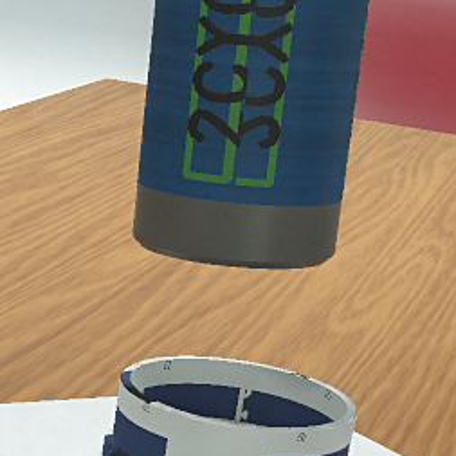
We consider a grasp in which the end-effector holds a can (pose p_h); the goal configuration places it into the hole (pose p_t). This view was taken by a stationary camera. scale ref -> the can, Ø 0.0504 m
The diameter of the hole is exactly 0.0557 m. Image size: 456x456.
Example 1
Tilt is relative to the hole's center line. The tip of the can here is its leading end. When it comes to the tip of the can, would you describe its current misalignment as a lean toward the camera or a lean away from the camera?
Toward
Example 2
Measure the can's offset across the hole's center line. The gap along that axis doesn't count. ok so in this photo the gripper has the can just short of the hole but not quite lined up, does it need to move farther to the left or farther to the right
farther to the right
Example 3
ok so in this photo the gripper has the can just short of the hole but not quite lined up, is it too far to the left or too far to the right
too far to the left
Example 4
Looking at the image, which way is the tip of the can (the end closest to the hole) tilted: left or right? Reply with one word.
right
